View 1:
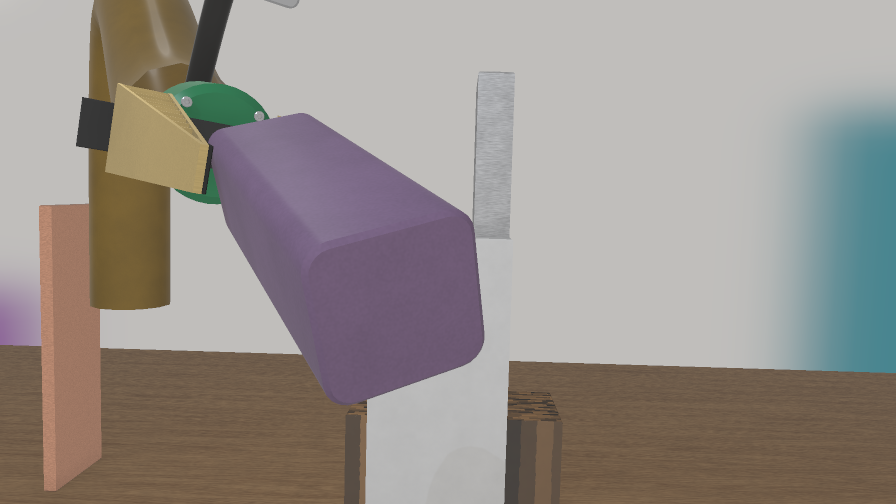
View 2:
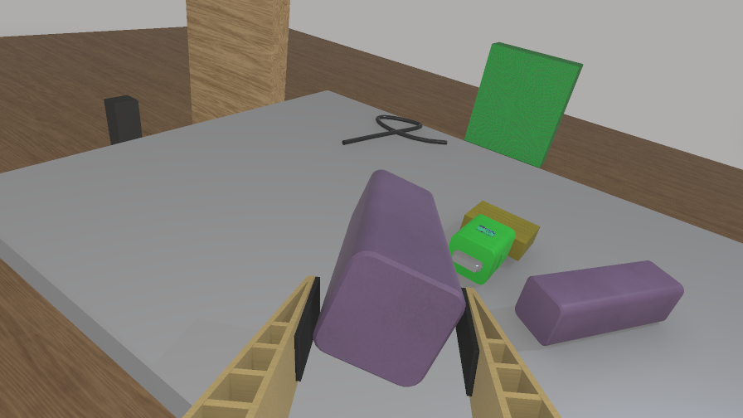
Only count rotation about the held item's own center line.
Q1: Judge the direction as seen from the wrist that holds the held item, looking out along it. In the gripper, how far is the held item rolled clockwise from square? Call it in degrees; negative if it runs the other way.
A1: 23
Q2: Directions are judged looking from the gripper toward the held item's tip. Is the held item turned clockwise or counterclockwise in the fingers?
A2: clockwise
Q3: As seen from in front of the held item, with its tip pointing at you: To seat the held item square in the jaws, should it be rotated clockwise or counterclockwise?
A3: clockwise
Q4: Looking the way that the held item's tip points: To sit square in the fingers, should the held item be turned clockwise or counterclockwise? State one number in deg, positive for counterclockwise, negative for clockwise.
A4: 23
